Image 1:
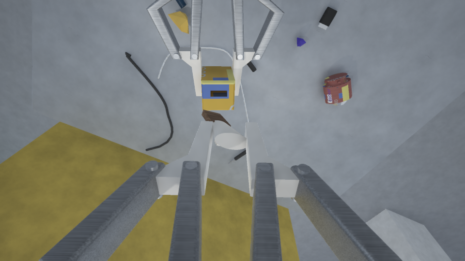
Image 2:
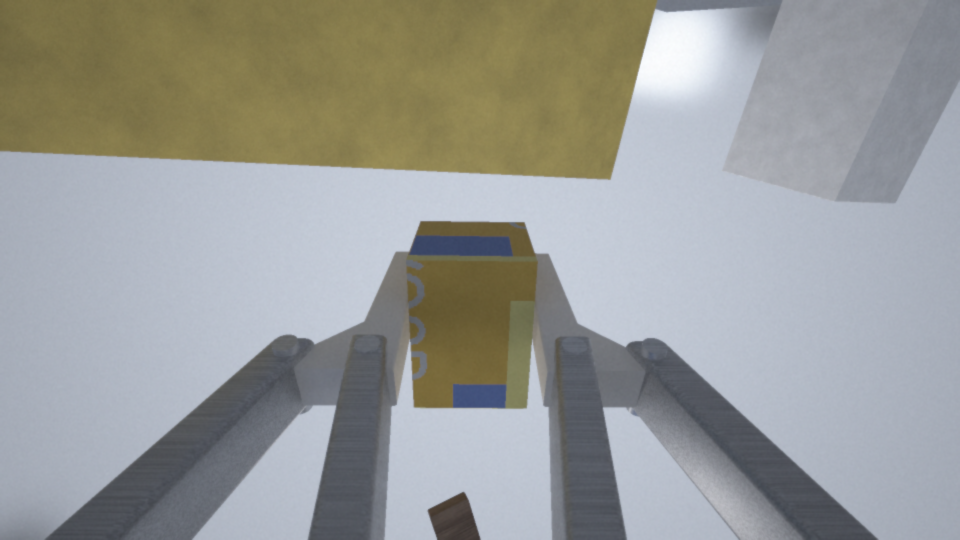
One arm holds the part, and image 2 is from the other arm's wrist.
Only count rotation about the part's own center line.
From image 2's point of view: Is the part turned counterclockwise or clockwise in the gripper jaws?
counterclockwise
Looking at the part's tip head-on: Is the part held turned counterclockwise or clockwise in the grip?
counterclockwise
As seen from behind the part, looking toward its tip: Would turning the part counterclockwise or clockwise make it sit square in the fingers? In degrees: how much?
counterclockwise, 19°
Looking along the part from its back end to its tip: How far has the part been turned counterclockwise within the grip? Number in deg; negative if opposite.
-19
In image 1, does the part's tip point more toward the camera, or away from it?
away
